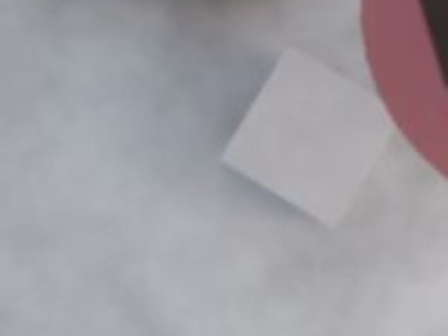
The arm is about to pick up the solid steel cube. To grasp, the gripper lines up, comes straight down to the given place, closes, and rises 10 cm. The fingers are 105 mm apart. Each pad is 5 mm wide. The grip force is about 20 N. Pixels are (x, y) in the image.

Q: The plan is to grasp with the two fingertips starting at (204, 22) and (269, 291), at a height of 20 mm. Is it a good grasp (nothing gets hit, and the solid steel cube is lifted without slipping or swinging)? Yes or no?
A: No
